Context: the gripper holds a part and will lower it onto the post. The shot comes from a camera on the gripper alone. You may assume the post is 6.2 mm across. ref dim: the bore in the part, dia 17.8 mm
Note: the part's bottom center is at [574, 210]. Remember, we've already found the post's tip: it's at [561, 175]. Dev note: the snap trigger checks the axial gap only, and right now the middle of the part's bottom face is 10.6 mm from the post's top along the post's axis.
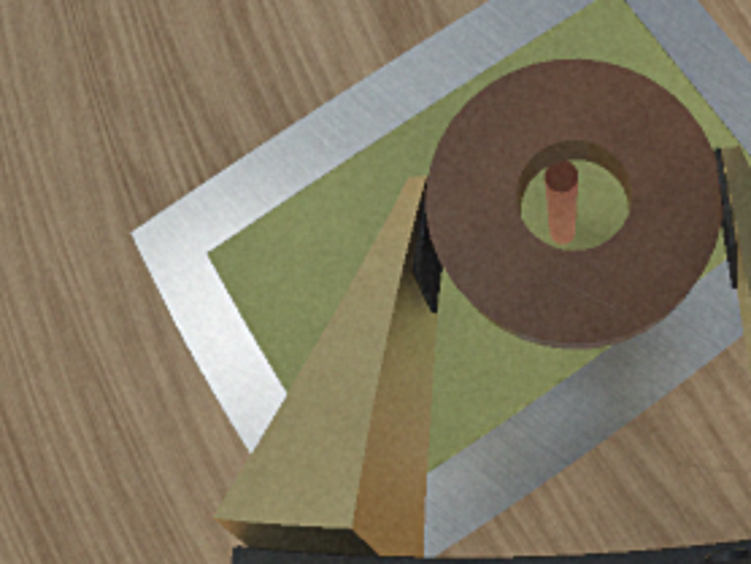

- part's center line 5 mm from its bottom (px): [574, 202]
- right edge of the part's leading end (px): [713, 213]
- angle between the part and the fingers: 63°
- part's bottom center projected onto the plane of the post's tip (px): [574, 223]

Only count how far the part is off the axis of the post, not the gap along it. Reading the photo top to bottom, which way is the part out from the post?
Toward the bottom

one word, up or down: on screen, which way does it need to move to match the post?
up

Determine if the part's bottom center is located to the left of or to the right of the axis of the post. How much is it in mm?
3 mm right

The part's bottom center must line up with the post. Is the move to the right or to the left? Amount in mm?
3 mm left

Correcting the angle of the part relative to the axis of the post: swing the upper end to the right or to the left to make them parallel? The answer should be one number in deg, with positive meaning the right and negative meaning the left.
1

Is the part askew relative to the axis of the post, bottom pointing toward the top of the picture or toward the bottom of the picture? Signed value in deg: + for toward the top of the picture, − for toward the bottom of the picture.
-3
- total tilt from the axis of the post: 3°
